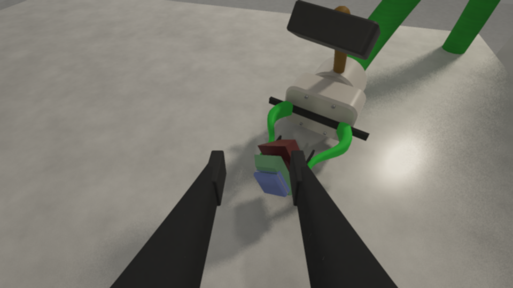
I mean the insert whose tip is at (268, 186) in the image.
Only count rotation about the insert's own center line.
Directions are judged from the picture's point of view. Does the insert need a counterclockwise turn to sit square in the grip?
No
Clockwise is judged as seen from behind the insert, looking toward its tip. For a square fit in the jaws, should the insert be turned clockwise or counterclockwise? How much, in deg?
Counterclockwise, 29.7°
